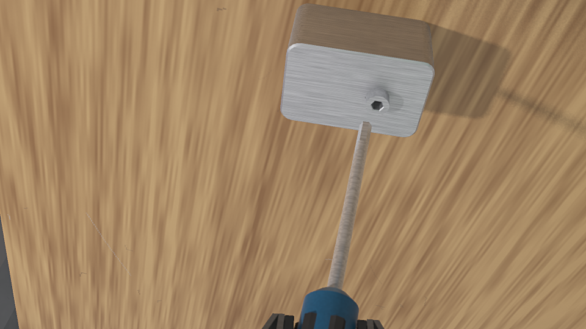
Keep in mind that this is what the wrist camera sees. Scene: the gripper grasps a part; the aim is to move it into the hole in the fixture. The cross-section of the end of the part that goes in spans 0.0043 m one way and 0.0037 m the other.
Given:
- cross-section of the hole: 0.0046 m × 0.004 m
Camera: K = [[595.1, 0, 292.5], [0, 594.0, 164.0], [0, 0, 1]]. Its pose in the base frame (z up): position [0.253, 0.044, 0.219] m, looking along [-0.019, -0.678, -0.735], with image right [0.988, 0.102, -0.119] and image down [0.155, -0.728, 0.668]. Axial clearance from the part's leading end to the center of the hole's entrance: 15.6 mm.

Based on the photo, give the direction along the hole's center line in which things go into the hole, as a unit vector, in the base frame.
[0.00, 0.00, -1.00]

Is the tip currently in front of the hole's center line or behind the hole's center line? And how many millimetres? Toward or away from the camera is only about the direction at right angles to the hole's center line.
3.1 mm in front

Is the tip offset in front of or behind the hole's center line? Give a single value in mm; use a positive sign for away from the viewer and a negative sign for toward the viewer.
-3.1

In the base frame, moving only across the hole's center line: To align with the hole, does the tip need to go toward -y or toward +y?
-y
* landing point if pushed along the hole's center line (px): (367, 99)
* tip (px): (365, 125)

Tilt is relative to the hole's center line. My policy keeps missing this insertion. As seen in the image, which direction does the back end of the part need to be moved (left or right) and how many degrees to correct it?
Right, 6 degrees

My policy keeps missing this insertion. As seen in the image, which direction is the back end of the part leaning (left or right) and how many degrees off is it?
Left, 6 degrees
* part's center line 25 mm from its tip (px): (356, 176)

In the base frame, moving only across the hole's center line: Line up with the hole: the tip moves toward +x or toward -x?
+x

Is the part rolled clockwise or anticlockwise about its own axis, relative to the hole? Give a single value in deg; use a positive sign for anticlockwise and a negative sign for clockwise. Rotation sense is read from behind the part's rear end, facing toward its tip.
5
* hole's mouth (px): (377, 106)
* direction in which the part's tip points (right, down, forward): [0.21, -0.71, 0.67]
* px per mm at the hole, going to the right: 2.7

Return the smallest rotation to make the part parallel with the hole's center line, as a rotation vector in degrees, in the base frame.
[-5, 5, 0]

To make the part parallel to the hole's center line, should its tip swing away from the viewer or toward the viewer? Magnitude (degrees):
4 deg away
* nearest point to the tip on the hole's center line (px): (376, 132)
